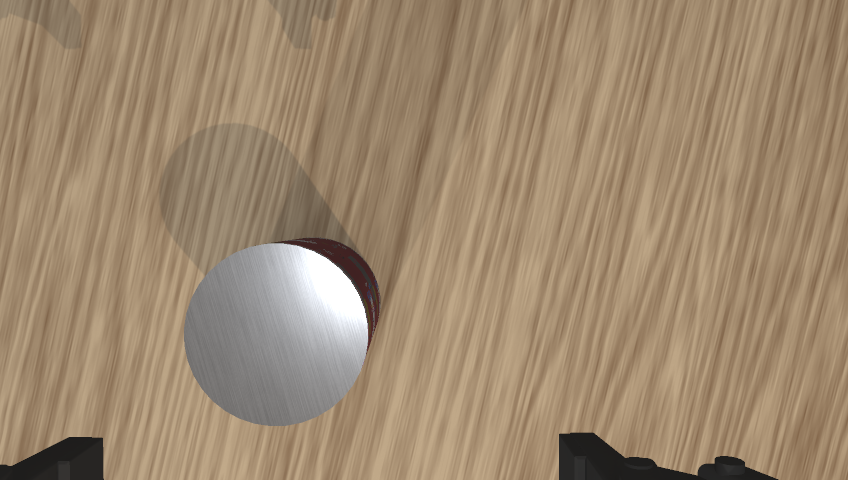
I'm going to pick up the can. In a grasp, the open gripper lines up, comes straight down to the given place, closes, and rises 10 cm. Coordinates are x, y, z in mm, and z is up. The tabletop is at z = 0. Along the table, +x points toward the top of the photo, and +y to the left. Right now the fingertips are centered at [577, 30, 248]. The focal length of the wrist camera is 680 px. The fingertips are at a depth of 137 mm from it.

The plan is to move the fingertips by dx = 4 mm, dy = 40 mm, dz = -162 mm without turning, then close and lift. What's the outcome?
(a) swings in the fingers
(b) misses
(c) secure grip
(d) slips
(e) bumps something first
c

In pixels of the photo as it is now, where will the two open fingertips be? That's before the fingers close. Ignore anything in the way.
[178, 327] and [387, 326]

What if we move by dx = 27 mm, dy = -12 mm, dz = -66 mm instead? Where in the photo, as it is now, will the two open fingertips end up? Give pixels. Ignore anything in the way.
[244, 299] and [551, 298]

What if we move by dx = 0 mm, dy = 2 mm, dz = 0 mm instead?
[93, 472] and [547, 467]
